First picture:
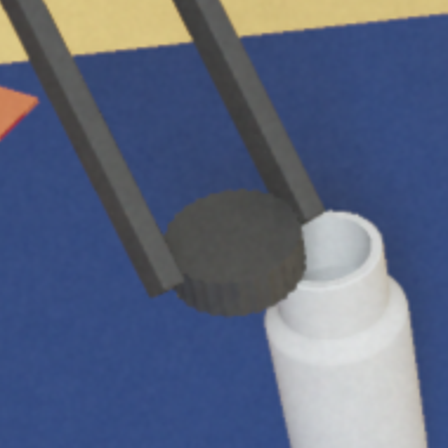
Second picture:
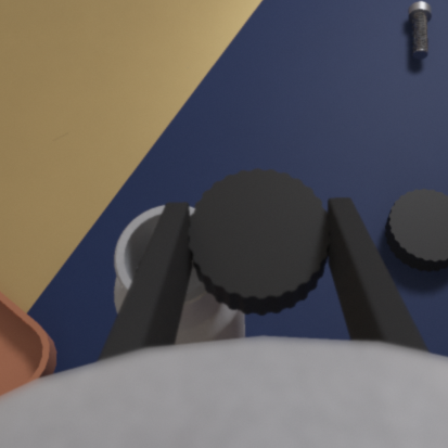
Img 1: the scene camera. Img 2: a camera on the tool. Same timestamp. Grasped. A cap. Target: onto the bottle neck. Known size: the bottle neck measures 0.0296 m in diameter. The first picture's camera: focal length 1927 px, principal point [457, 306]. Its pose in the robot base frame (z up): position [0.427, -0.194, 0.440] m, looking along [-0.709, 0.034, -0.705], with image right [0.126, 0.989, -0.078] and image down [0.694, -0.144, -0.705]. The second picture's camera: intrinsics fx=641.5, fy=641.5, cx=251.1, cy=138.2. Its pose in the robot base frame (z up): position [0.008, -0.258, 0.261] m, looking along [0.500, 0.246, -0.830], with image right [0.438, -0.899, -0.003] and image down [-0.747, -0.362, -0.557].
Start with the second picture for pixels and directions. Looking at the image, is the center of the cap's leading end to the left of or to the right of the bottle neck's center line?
Right
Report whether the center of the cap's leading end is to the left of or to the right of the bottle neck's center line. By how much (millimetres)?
Right, 23.2 mm
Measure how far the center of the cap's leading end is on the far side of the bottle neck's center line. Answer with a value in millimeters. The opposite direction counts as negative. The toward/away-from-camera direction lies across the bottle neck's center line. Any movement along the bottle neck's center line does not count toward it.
-4.9
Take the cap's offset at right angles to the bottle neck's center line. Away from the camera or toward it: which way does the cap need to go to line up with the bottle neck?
away
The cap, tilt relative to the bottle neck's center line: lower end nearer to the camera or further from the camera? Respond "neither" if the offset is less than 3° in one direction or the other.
neither
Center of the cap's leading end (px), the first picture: [238, 268]
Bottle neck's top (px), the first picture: [325, 248]
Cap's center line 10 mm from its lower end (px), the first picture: [232, 239]
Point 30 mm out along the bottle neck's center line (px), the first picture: [309, 160]
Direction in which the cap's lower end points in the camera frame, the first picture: [0.06, 0.71, 0.70]
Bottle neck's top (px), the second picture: [170, 253]
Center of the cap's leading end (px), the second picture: [259, 249]
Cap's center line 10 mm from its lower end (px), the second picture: [259, 231]
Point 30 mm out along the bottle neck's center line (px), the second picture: [155, 198]
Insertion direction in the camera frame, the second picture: [0.00, 0.56, 0.83]
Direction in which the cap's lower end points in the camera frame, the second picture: [0.02, 0.56, 0.83]
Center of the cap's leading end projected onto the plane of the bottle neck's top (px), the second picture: [259, 258]
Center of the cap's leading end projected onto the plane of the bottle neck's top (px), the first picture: [242, 285]
